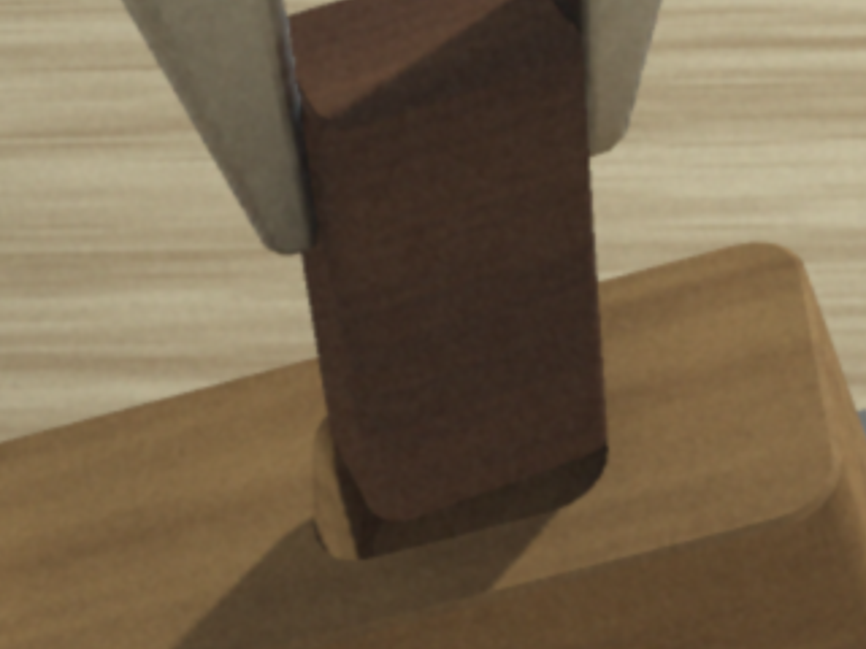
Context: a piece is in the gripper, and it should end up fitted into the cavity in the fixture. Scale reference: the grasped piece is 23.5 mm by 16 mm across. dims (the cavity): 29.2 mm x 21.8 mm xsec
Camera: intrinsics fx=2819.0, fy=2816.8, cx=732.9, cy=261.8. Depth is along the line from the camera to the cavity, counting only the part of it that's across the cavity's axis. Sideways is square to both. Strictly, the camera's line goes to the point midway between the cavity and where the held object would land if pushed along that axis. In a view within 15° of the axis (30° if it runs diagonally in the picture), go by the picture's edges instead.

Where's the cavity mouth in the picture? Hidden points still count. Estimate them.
[457, 447]
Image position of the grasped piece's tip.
[468, 433]
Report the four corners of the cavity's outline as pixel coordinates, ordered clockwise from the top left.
[312, 402], [595, 327], [613, 495], [313, 573]
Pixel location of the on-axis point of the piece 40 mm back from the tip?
[431, 106]
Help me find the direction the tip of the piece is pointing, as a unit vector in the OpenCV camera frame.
[0.01, 0.73, 0.69]
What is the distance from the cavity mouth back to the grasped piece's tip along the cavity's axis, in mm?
4.5 mm
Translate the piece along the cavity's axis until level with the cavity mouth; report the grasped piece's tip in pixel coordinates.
[484, 462]
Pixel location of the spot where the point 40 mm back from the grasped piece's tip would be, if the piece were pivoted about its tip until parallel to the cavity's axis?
[314, 133]
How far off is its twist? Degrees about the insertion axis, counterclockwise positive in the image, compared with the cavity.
+20.0
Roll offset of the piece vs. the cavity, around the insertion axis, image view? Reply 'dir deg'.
ccw 20.0
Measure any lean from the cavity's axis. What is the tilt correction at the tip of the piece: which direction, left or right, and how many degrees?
Right, 14.0°
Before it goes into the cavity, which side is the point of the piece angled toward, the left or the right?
It's angled toward the left.
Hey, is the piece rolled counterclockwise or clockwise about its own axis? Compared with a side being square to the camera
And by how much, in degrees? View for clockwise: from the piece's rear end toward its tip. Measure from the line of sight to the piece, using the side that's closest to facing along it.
counterclockwise, 17.4 degrees
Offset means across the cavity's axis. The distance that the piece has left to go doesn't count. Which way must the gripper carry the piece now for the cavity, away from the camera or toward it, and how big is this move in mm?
Away from the camera, 3.4 mm.
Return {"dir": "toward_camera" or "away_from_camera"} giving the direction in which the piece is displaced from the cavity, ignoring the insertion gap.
{"dir": "toward_camera"}
